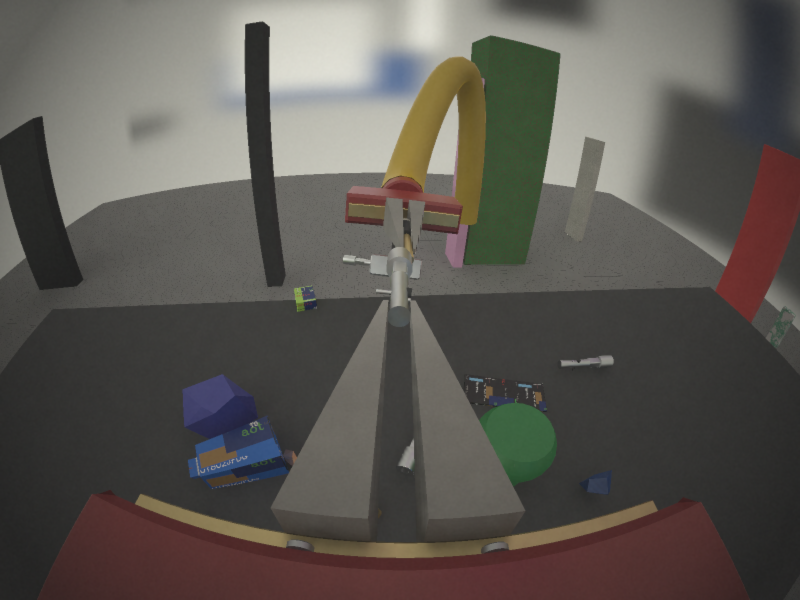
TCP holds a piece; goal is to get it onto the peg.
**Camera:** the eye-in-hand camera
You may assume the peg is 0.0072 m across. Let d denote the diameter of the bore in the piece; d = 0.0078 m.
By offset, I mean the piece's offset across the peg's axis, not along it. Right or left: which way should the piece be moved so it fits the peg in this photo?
right
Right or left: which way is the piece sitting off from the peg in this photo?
left
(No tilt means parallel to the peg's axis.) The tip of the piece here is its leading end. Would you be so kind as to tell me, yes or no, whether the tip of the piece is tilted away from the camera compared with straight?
Yes
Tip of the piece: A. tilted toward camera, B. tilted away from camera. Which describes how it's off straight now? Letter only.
B
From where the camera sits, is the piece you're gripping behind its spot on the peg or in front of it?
In front
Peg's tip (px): (408, 259)
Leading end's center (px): (399, 258)
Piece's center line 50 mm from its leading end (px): (399, 288)
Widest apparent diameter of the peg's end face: 10 px
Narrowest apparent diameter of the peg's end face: 9 px
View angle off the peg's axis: 21.0°
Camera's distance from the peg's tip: 23.2 cm
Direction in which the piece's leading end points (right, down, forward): [0.00, -0.43, 0.90]
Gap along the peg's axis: 8 mm
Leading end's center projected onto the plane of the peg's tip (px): (399, 254)
